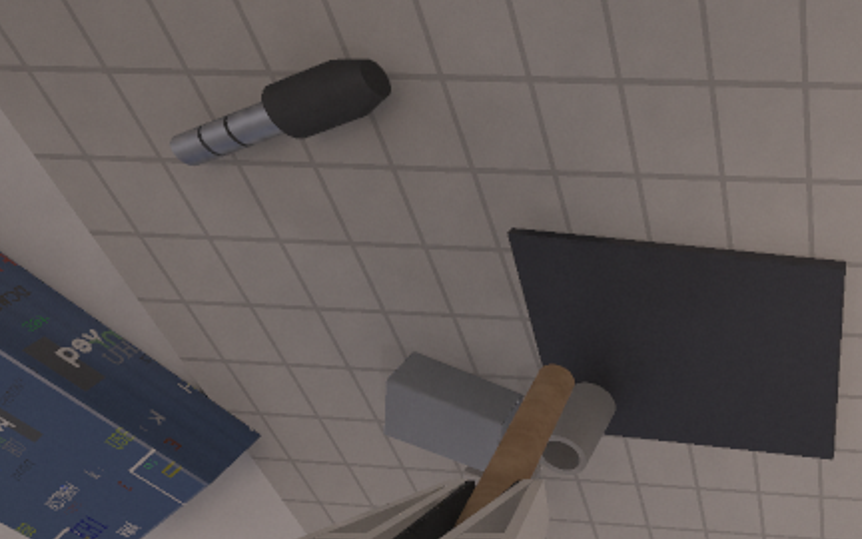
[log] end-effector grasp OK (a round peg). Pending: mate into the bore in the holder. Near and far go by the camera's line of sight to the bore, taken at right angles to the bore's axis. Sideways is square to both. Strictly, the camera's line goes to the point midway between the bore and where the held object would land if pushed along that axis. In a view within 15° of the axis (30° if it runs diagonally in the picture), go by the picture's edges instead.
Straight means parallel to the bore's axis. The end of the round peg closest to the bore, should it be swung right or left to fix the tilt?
It should be swung right.
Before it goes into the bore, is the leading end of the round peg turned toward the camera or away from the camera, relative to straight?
away
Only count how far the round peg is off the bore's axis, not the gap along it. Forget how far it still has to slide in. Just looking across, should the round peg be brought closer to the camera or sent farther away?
farther away
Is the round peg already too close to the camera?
Yes
